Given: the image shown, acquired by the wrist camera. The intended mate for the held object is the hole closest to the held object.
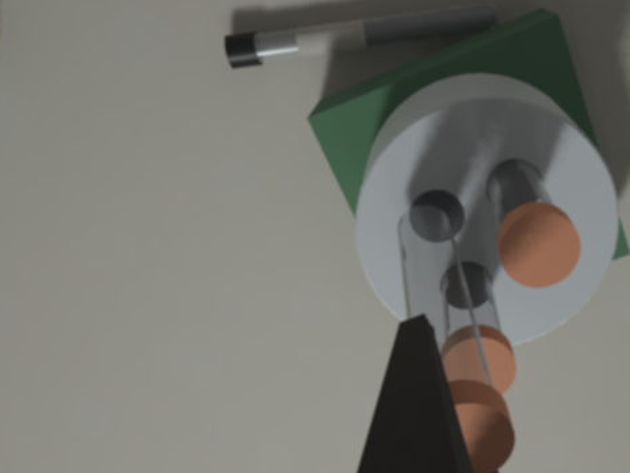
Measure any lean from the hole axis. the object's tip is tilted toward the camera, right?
yes
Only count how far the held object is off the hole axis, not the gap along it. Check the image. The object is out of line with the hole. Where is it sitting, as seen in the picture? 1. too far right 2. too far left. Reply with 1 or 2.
2
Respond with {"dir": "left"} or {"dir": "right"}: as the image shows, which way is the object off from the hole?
{"dir": "left"}
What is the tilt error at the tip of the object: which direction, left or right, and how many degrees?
Left, 4.0°
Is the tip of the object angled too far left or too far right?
Too far left
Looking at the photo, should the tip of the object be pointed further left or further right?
It should be pointed further right.
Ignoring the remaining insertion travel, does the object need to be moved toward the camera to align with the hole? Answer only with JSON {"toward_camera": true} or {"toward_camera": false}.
{"toward_camera": true}
